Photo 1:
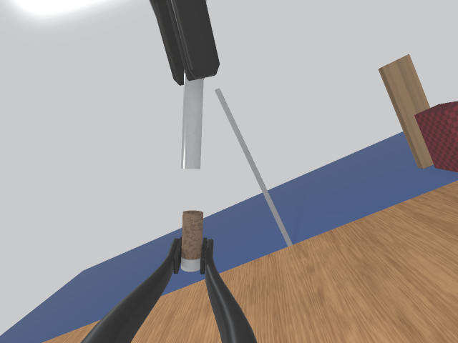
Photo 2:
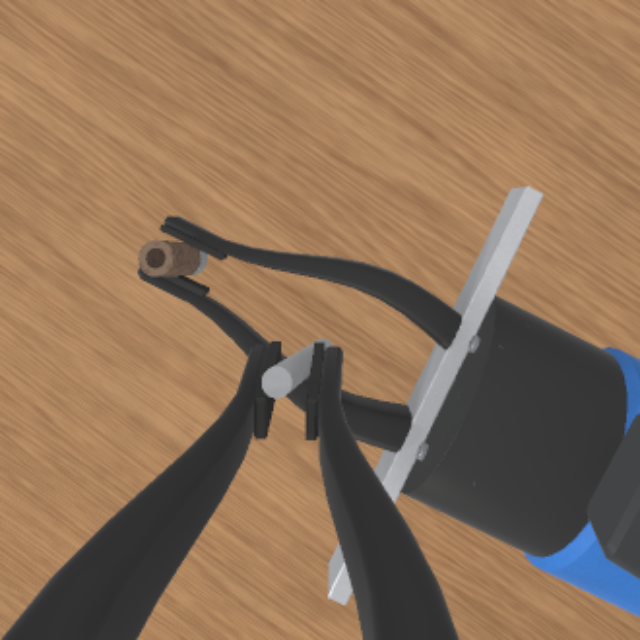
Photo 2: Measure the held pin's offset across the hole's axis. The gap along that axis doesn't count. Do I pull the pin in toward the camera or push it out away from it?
Push it out away from the camera, 46.5 mm.
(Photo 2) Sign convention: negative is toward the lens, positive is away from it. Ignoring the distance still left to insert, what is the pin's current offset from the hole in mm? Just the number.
-46.5
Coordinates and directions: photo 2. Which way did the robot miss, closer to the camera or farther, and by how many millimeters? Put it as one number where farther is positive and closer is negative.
-46.5 mm
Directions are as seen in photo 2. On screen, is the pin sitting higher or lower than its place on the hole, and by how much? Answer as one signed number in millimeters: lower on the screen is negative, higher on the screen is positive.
-28.7 mm
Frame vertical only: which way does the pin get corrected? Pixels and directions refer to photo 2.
Toward the top
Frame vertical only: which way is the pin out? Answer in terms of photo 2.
Toward the bottom
